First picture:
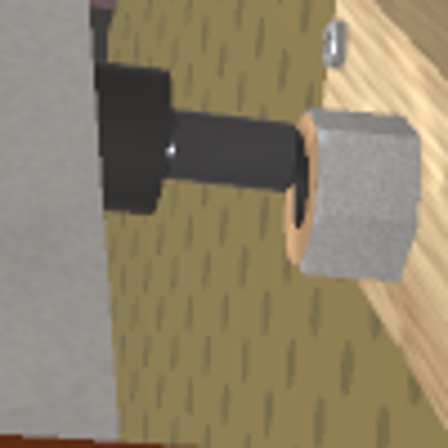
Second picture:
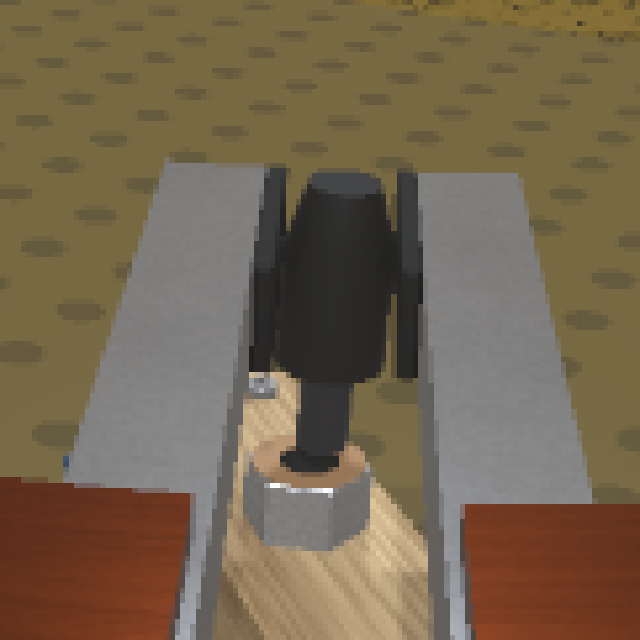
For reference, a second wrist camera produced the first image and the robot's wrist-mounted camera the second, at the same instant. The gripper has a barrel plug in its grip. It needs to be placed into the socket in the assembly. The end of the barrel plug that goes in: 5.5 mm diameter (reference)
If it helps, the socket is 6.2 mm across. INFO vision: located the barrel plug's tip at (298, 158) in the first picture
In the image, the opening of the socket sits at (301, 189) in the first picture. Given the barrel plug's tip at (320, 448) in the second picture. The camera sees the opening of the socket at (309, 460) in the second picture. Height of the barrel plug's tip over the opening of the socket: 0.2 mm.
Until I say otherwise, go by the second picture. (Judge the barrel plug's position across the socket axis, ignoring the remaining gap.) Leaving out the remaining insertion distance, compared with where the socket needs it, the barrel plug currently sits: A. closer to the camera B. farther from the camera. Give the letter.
B
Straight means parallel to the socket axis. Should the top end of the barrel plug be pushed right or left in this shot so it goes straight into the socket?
Left.
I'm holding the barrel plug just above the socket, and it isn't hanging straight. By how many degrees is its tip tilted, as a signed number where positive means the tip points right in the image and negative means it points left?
-2°
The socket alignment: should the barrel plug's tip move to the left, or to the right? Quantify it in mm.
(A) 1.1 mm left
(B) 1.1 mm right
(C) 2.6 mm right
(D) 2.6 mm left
A
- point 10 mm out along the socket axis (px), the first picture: (173, 178)
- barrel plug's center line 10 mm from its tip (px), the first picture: (171, 144)
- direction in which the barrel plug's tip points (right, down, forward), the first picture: [0.99, 0.12, 0.08]
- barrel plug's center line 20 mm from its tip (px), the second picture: (336, 284)
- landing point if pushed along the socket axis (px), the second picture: (320, 450)
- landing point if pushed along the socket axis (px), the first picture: (301, 159)
